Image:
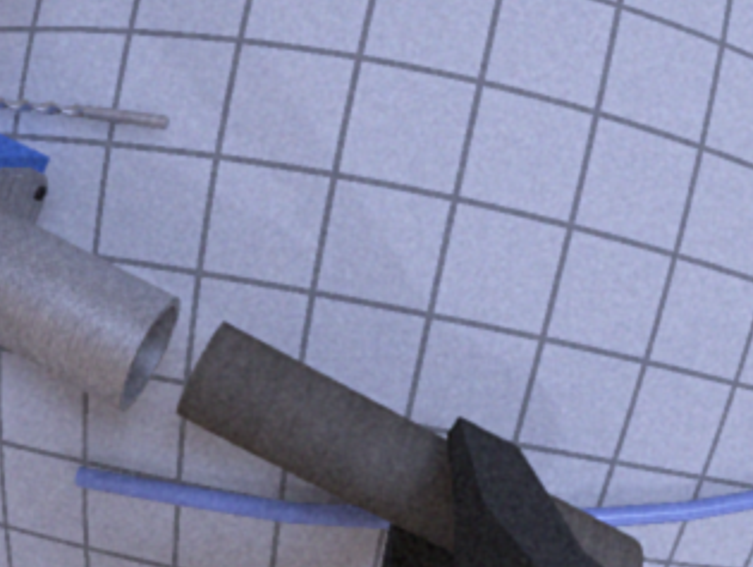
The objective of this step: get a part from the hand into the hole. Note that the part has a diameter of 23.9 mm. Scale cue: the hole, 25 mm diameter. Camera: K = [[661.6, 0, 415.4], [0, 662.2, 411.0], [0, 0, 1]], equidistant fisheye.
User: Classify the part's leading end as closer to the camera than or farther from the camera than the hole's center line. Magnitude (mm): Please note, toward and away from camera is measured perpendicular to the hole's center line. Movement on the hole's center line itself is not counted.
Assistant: Hard to tell from this view: probably between 9 mm closer and 3 mm farther. I'd look again from closer, or from another side.
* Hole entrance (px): [150, 354]
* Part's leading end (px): [200, 367]
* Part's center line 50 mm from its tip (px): [390, 466]
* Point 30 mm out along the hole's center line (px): [263, 412]
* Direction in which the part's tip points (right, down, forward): [-0.86, -0.46, -0.22]
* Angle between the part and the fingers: 91.4 deg
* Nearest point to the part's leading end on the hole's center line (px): [196, 378]
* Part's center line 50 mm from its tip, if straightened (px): [393, 464]
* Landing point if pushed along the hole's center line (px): [153, 343]
